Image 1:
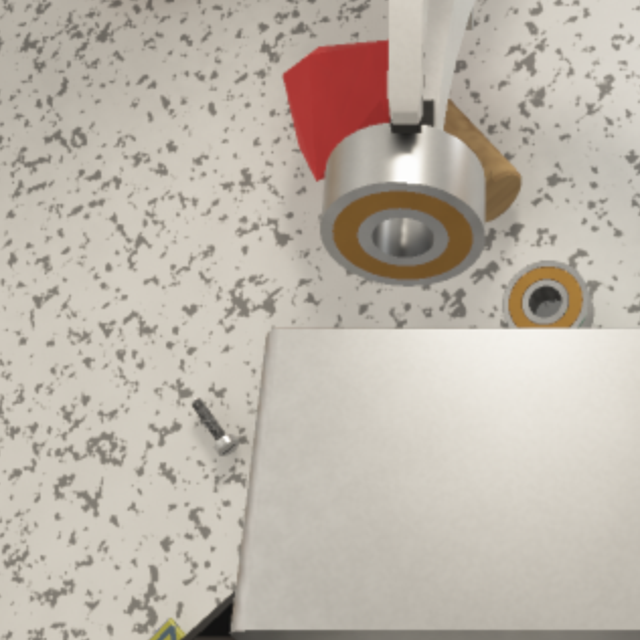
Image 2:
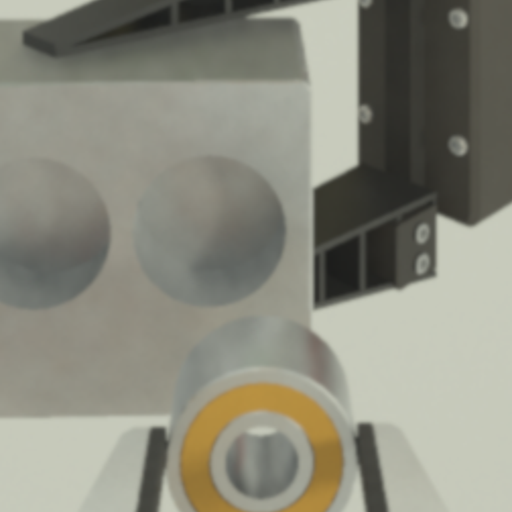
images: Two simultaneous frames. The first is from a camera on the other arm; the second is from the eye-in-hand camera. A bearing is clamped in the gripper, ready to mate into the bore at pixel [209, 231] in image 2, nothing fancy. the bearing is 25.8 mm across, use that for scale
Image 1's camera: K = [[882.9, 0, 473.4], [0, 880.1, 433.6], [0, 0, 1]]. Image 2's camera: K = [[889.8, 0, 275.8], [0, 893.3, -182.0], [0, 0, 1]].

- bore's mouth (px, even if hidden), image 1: (494,387)
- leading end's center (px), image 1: (403,238)
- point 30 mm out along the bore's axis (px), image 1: (492,232)
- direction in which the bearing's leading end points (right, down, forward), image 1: [0.00, 0.90, -0.43]
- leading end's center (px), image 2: (261,402)
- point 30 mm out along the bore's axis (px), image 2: (197,341)
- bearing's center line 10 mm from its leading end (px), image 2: (261,453)
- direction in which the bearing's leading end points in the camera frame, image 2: [-0.02, -0.03, 1.00]
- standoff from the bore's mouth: 21.9 mm
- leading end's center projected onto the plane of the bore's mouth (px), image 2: (261,313)
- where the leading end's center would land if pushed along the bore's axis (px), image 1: (397,359)
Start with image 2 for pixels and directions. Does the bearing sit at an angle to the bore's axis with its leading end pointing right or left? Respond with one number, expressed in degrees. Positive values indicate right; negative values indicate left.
0
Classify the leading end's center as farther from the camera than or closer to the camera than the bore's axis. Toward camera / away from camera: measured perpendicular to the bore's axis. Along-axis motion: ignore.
farther
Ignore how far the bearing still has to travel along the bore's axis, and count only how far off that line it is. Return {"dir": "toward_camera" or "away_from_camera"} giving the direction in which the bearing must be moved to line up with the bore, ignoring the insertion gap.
{"dir": "toward_camera"}
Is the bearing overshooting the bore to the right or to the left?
right
